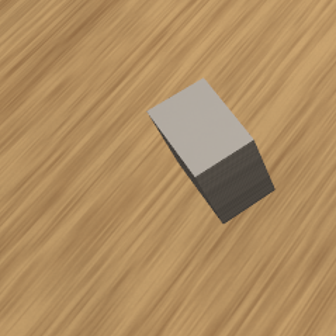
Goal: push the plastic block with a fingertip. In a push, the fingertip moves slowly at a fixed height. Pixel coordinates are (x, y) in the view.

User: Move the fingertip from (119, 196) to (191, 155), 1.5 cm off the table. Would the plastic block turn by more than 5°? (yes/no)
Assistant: yes
